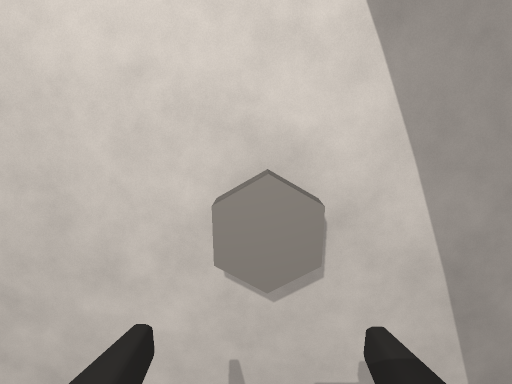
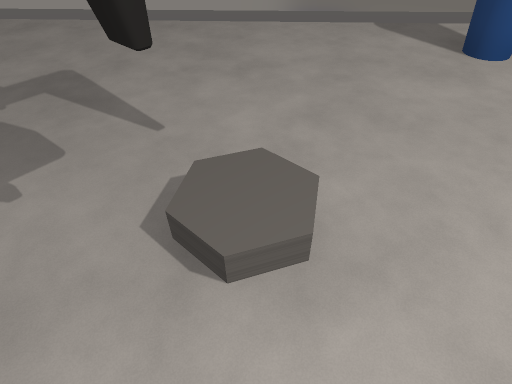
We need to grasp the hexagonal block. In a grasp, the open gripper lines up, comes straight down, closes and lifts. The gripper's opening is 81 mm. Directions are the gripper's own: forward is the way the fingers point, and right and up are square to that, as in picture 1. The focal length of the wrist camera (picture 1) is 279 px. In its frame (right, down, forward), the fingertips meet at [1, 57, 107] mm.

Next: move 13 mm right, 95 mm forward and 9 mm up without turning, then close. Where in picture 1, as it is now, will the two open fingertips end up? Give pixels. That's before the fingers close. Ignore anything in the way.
[220, 229] and [334, 229]

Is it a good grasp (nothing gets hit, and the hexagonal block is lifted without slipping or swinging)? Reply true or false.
false
